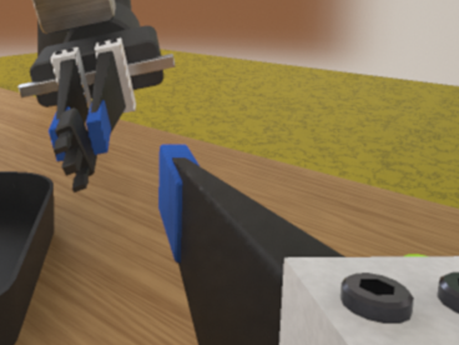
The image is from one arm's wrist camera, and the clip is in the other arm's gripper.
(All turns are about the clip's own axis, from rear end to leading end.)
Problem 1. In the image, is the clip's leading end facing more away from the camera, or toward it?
Toward
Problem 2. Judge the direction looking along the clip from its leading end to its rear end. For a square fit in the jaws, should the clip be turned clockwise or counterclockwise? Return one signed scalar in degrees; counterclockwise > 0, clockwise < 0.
-10.2
